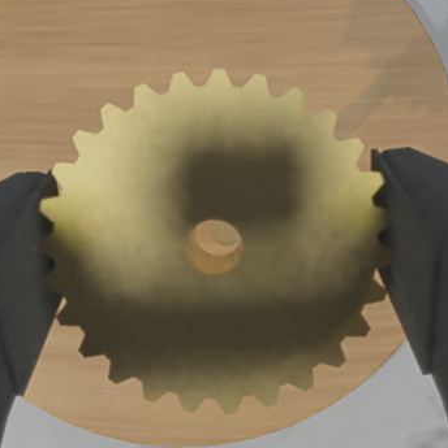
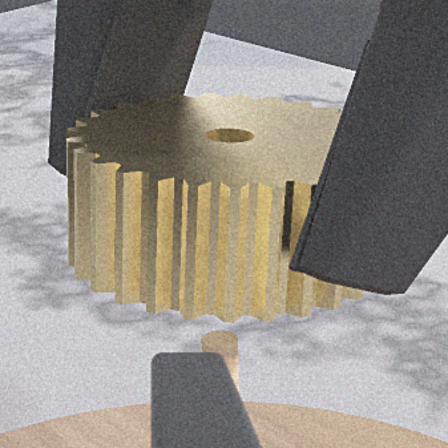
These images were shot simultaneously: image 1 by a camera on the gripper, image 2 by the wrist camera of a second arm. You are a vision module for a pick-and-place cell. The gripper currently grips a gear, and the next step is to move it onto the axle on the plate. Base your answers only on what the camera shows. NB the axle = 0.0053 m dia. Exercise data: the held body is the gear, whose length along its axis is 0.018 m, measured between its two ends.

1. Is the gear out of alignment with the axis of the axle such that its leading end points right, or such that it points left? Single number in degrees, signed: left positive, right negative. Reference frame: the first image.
0
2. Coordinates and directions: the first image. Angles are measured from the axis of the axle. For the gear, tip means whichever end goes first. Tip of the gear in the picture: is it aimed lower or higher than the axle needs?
higher
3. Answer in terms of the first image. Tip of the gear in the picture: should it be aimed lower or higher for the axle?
lower
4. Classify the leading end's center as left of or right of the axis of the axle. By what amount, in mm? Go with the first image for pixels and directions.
1 mm left
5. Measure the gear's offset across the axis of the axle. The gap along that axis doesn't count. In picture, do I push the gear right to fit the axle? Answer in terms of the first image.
Yes
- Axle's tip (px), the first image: [227, 230]
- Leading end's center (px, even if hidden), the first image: [218, 233]
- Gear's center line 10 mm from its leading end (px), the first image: [216, 240]
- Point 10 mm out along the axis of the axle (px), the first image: [225, 231]
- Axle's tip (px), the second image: [219, 338]
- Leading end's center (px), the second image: [223, 257]
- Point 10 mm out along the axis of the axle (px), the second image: [218, 277]
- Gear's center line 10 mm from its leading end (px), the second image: [227, 190]
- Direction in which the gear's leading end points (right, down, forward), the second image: [-0.01, 0.90, 0.44]
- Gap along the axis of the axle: 13 mm
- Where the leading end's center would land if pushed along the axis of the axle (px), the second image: [225, 340]
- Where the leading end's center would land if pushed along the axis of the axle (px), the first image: [221, 232]
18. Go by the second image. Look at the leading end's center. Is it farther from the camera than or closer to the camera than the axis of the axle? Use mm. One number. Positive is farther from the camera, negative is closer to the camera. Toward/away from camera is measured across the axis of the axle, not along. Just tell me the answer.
-1
